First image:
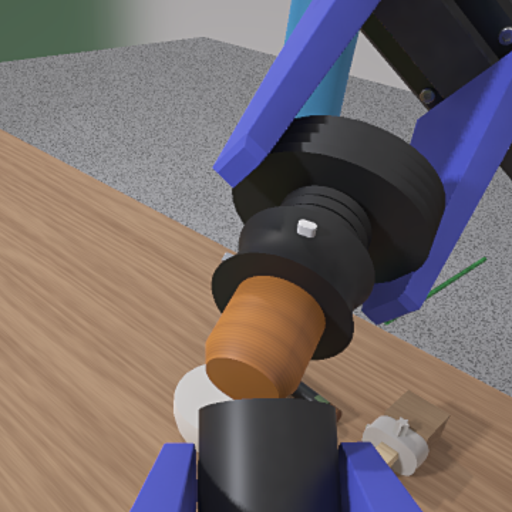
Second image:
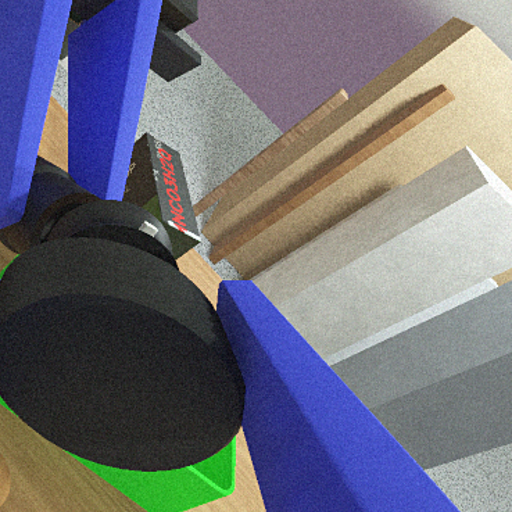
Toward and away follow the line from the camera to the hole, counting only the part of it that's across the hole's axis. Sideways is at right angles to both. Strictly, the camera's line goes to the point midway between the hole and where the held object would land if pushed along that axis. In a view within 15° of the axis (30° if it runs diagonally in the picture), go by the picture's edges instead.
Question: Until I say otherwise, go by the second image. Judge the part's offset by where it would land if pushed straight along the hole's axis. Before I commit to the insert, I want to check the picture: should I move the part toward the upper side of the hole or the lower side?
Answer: Move it toward the lower side in the picture.
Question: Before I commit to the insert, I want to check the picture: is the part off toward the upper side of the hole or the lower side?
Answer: It's off toward the upper side in the picture.
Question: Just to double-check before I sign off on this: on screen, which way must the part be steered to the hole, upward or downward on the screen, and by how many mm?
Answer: Downward, 7.4 mm
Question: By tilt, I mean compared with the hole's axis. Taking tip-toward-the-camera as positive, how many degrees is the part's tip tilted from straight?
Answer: -23 degrees
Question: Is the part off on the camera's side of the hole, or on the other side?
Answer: the other side
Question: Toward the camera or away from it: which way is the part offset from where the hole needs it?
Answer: Away
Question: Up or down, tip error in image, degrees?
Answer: Up 20°
